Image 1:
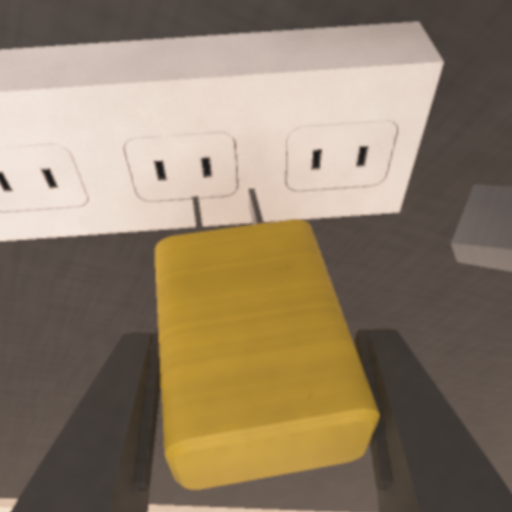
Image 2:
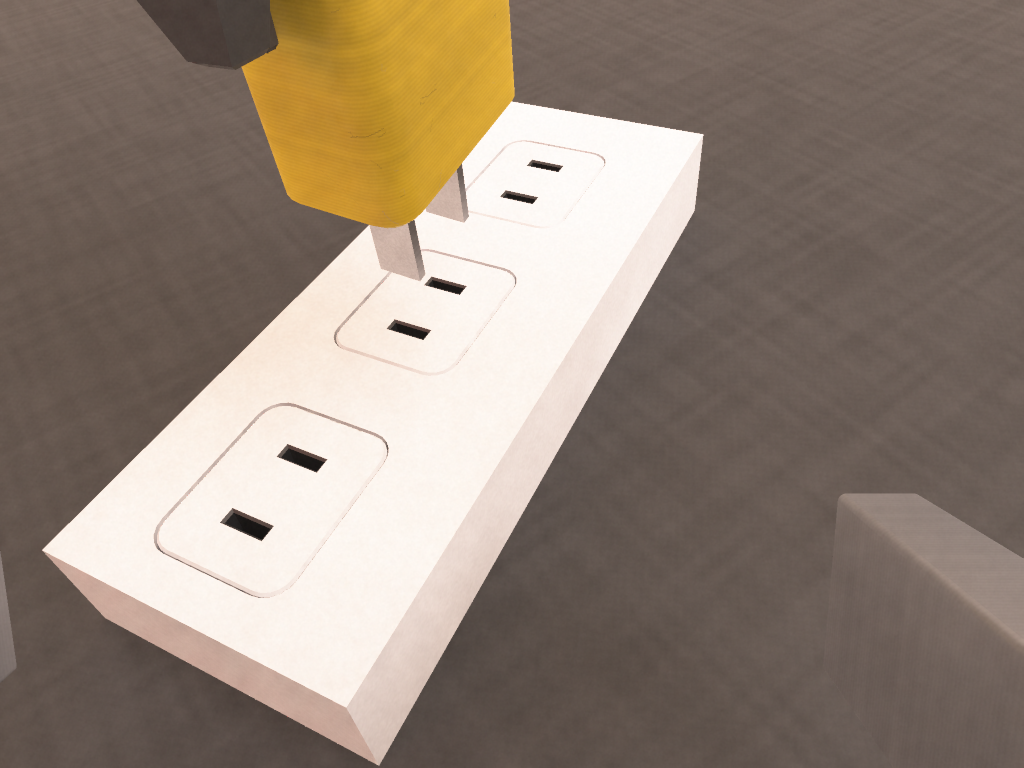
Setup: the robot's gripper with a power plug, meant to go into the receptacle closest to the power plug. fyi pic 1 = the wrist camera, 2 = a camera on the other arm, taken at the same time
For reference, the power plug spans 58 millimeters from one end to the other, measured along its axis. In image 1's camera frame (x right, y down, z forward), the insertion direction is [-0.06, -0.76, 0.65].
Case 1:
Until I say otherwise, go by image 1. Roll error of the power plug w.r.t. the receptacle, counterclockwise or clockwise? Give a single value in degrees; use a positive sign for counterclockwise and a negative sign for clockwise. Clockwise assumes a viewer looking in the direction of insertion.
0
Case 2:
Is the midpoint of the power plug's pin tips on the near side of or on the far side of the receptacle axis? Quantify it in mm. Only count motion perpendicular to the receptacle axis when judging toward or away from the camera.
11 mm to the near side
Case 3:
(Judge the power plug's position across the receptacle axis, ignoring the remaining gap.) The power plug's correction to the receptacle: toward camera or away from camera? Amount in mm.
Away from camera, 11 mm.
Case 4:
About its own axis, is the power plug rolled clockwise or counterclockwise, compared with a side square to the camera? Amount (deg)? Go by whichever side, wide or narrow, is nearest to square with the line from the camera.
4 degrees clockwise
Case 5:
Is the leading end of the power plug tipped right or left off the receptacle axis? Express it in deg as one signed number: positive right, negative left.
-5
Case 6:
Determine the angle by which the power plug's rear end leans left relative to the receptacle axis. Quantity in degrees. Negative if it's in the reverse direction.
-5
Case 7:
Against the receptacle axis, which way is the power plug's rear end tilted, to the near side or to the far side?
near side
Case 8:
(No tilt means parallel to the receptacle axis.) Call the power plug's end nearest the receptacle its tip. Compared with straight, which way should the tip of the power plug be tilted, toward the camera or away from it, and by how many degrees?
Toward the camera, 4°
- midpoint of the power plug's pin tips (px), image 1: (224, 201)
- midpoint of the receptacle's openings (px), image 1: (183, 169)
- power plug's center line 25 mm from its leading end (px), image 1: (241, 286)
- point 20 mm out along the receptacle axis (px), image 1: (182, 222)
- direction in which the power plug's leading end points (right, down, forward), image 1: [-0.16, -0.71, 0.69]
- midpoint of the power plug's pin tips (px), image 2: (426, 243)
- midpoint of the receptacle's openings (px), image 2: (427, 306)
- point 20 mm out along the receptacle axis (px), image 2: (409, 210)
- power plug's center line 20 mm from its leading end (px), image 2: (402, 121)
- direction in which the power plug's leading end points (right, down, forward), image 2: [0.06, 0.60, 0.80]
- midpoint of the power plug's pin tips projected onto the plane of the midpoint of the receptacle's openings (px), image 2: (447, 363)
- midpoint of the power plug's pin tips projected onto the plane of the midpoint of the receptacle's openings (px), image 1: (220, 136)
